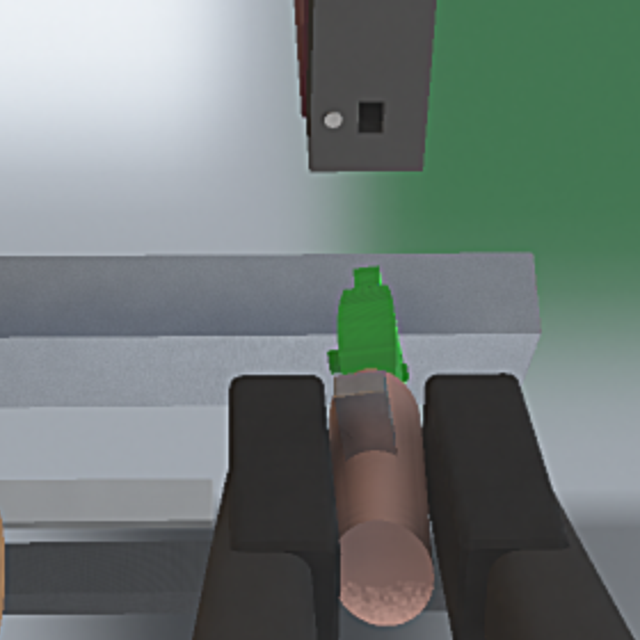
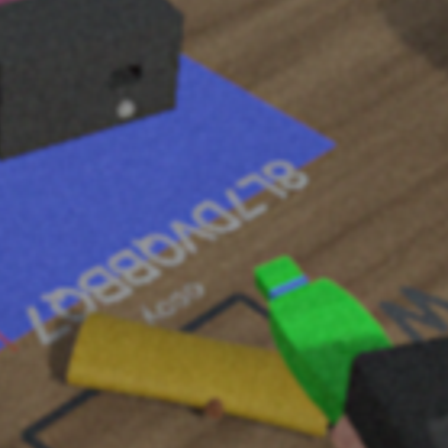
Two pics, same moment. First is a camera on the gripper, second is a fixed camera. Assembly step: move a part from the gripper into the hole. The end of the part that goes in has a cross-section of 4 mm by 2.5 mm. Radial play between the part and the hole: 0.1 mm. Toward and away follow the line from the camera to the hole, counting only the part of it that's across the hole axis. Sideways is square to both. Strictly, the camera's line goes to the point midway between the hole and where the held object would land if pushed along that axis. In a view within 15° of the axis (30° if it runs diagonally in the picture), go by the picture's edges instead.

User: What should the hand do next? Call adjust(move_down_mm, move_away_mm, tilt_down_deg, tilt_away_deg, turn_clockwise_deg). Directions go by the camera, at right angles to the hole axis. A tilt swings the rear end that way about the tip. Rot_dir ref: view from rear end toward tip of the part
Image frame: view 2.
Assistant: adjust(-3.8, -0.4, -5, 1, 10)
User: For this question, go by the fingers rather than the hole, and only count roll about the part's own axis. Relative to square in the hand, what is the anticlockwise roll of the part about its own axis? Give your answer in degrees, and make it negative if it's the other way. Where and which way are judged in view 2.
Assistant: 10
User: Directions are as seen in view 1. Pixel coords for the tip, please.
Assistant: [368, 282]
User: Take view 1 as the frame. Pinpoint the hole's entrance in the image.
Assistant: [370, 118]
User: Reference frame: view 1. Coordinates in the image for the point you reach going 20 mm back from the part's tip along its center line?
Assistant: [374, 409]
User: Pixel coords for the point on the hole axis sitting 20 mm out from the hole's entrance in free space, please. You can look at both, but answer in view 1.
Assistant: [383, 219]
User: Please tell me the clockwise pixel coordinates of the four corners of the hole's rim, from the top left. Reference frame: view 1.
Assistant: [359, 102], [383, 102], [381, 133], [357, 133]
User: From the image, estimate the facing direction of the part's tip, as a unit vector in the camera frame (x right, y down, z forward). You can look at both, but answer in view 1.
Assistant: [0.03, -0.57, 0.82]
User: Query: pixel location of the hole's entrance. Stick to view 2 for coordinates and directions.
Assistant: [126, 77]
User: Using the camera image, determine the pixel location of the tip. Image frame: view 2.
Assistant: [270, 270]
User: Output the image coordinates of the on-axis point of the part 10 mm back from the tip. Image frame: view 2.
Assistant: [320, 333]
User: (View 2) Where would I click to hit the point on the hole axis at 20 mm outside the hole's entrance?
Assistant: [219, 169]
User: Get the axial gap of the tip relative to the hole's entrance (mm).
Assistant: 34.3
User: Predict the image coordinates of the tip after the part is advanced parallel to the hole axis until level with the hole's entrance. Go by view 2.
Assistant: [105, 101]
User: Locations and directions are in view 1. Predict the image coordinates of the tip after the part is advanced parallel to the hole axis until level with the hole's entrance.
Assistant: [348, 98]
